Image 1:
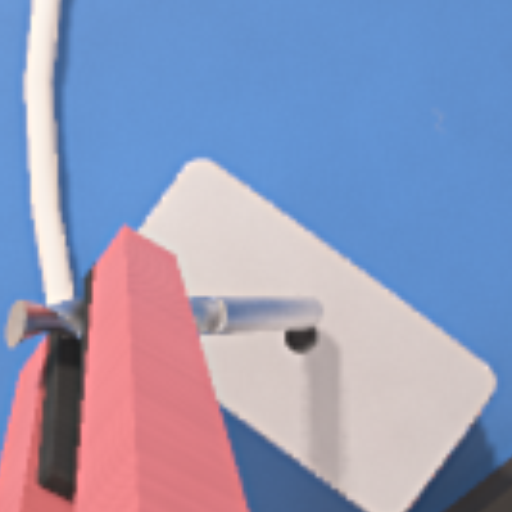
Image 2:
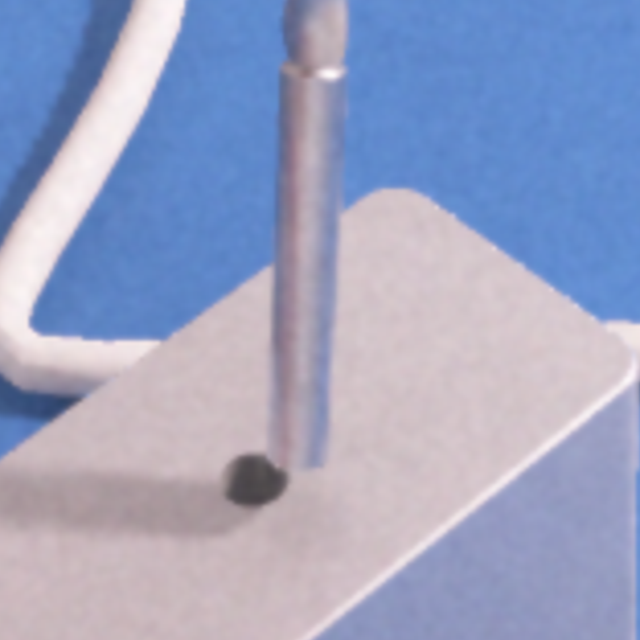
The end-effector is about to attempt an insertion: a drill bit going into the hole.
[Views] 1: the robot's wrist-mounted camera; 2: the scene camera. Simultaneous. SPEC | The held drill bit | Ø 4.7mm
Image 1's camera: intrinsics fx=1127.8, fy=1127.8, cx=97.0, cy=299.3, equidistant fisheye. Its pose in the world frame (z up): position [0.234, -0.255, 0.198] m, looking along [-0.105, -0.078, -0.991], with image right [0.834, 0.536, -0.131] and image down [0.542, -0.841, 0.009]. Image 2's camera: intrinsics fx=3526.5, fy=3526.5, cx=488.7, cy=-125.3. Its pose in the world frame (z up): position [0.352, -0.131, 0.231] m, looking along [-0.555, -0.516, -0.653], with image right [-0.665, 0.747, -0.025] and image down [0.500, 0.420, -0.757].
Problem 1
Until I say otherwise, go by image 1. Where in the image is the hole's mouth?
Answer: (301, 336)

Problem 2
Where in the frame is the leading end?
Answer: (309, 311)

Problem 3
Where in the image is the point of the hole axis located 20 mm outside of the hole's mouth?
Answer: (309, 343)

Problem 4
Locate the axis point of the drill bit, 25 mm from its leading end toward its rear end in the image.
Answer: (226, 315)

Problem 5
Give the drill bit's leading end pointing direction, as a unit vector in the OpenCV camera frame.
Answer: [0.57, -0.01, 0.82]

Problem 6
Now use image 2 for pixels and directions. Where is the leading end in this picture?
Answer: (298, 462)

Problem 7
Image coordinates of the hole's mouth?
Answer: (254, 479)

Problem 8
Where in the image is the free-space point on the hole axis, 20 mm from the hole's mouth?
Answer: (233, 289)

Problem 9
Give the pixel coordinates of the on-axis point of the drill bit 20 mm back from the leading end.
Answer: (308, 194)

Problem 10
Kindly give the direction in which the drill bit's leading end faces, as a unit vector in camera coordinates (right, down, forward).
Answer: [-0.05, 0.97, 0.24]

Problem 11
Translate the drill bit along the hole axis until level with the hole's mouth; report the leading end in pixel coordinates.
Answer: (301, 495)

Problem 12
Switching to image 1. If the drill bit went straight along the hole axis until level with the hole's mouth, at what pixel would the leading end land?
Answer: (308, 311)

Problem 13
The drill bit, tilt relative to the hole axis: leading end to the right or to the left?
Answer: Right

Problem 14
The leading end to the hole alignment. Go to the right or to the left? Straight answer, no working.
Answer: Left

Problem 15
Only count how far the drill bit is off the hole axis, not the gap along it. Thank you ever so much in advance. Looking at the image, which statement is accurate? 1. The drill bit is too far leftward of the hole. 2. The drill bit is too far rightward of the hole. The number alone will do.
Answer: 2

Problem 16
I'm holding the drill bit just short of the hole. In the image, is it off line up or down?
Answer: up

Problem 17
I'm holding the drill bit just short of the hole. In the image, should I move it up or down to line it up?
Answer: down

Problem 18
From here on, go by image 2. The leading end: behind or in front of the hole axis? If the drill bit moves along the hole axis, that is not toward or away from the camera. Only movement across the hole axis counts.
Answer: In front

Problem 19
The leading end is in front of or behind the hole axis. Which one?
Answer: In front

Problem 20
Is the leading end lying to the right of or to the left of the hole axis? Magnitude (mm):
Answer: 3.3 mm right

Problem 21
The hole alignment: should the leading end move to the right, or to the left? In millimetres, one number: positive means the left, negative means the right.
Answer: +3.3

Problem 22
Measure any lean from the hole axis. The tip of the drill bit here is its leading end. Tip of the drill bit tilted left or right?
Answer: Left
